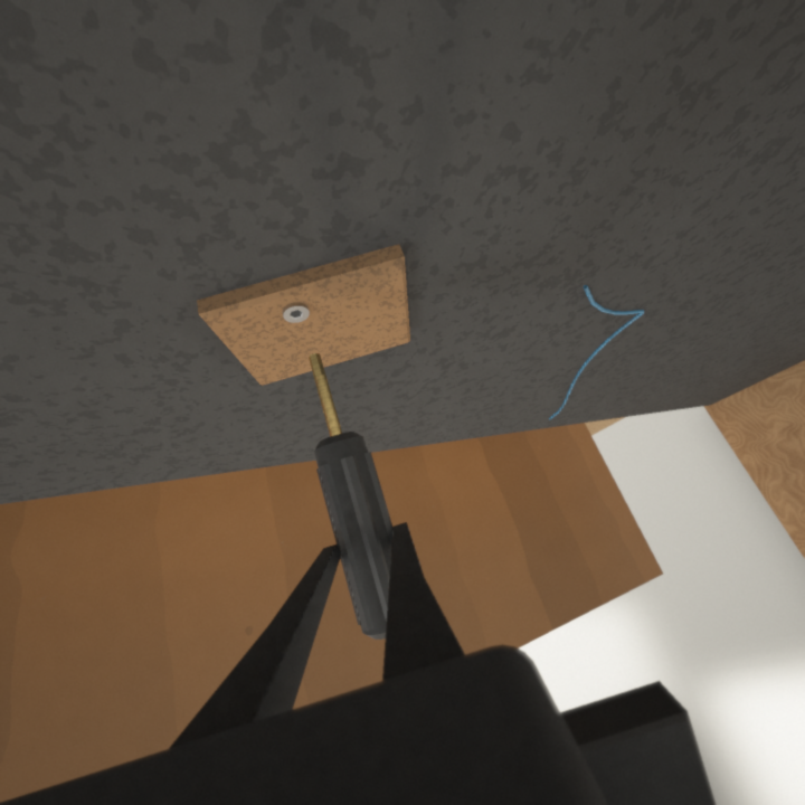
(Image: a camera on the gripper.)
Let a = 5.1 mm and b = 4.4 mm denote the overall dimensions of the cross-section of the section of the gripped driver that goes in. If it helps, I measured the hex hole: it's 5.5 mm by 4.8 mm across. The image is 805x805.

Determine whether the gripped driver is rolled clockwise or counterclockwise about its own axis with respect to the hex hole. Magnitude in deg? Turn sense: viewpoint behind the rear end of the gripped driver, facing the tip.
Hard to tell from this view: probably between 20 deg clockwise and 16 deg counterclockwise. I'd look again from closer, or from another side.

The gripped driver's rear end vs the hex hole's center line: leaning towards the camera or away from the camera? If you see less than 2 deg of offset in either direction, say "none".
Away

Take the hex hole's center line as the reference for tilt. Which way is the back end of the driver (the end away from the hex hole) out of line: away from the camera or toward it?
Away from the camera

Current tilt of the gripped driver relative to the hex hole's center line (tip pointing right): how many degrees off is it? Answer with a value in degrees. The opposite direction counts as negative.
-2

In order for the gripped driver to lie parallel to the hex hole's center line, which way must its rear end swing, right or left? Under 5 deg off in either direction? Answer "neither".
neither

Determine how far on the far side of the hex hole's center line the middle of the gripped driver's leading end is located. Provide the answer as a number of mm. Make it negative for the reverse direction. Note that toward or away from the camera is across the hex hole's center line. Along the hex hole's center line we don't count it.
-0.3
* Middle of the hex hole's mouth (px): (296, 314)
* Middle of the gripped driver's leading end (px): (314, 355)
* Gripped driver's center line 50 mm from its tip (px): (346, 469)
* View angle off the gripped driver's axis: 71 deg
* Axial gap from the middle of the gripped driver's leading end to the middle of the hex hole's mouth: 22.7 mm
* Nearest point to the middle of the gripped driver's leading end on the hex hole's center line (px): (306, 357)
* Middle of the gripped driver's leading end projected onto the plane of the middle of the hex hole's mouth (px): (303, 312)
